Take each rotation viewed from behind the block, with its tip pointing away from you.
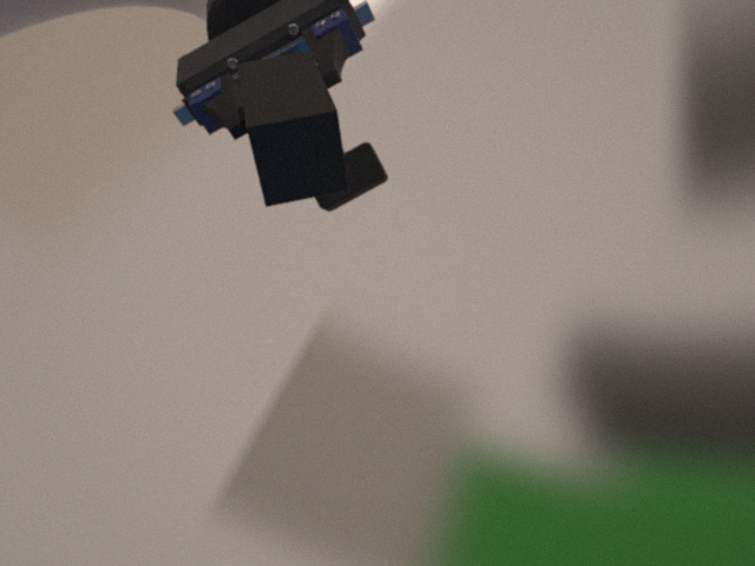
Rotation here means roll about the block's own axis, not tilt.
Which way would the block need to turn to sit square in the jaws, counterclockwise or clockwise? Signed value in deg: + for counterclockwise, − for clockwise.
-19
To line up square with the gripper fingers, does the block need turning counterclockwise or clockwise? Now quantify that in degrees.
clockwise, 19°
